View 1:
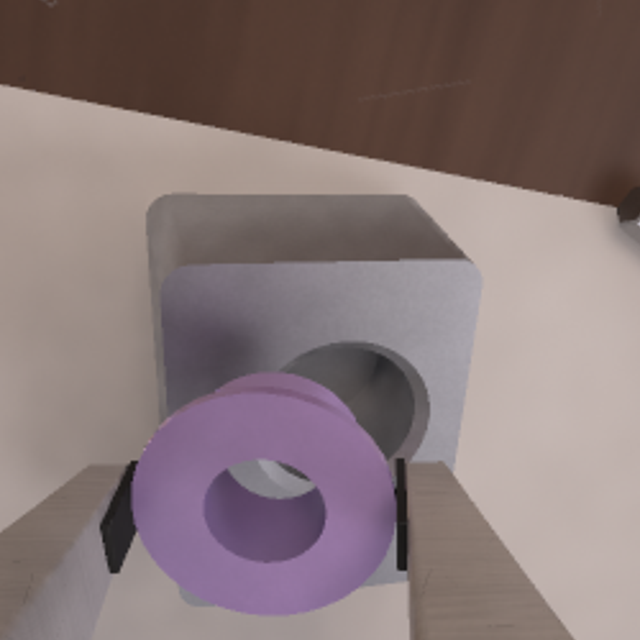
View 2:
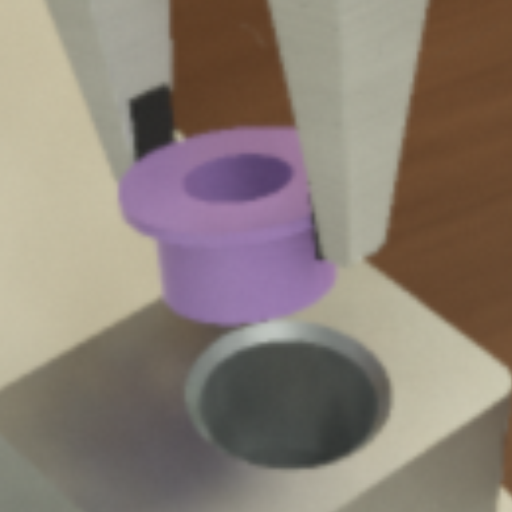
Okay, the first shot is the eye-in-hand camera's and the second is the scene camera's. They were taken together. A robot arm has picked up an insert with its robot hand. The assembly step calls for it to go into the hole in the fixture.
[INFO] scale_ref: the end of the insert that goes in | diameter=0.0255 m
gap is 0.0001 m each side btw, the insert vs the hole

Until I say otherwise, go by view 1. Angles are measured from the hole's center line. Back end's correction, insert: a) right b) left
a
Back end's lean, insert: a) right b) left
b
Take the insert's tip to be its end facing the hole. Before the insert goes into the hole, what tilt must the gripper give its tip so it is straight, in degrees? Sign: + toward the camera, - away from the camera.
+9°
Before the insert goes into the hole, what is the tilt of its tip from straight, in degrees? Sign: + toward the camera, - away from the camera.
-9°
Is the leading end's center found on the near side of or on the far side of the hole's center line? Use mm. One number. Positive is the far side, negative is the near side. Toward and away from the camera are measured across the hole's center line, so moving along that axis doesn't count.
-7
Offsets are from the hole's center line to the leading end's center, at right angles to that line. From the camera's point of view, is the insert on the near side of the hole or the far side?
The near side.
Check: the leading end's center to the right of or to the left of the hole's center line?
Left
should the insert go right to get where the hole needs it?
yes
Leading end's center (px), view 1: (277,452)
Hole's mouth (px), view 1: (342,424)
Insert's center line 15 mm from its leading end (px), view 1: (266,507)
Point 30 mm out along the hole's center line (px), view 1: (394,539)
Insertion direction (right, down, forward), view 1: [-0.28, -0.57, 0.77]
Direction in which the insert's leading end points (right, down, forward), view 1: [-0.01, -0.52, 0.86]
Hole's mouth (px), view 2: (289,392)
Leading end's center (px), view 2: (249,280)
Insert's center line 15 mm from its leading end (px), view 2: (238,186)
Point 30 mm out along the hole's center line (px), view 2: (297,234)
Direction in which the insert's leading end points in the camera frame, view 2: [0.08, 0.94, 0.32]
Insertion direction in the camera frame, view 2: [-0.07, 0.84, 0.55]
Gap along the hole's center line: 11 mm
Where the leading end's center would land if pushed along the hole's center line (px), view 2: (247,336)
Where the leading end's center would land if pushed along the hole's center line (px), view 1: (264,414)
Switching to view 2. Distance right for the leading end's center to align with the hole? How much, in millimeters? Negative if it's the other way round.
6
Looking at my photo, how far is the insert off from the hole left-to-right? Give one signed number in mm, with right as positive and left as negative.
-6 mm
